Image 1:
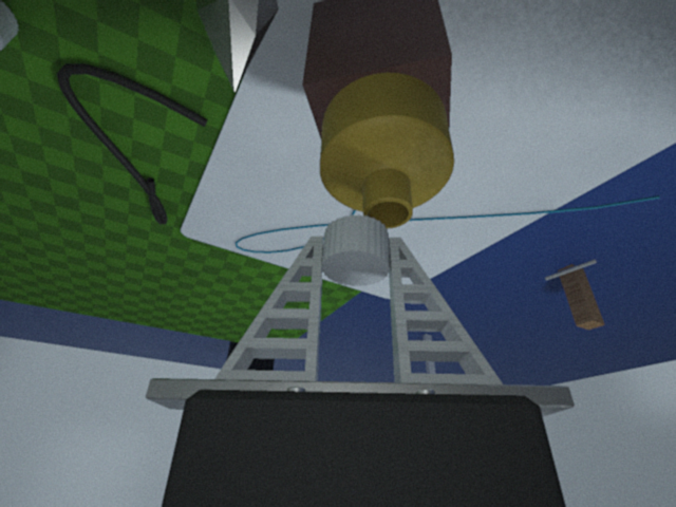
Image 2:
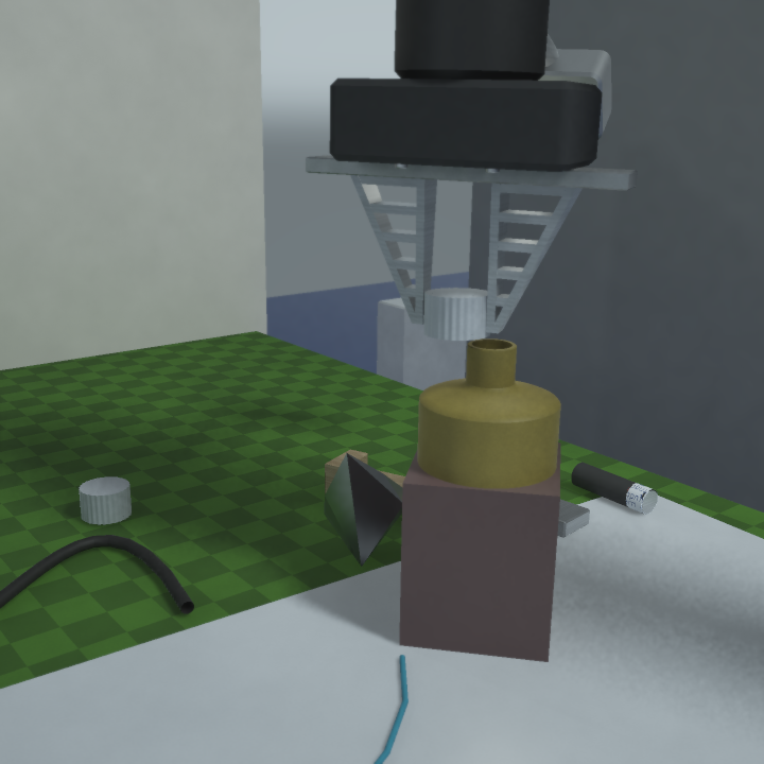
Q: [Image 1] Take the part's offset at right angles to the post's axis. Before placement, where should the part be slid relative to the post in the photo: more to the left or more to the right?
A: It should be slid more to the right.
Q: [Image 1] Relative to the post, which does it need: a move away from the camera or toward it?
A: toward
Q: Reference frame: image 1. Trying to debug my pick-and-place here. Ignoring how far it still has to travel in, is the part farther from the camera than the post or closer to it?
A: Farther
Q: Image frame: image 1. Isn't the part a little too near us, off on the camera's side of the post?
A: No
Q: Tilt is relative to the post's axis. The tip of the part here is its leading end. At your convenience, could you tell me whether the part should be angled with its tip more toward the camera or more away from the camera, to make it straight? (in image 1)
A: Toward
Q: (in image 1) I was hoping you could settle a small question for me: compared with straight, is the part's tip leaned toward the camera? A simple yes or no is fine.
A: No
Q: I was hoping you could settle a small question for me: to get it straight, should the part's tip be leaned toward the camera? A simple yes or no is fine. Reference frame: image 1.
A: Yes
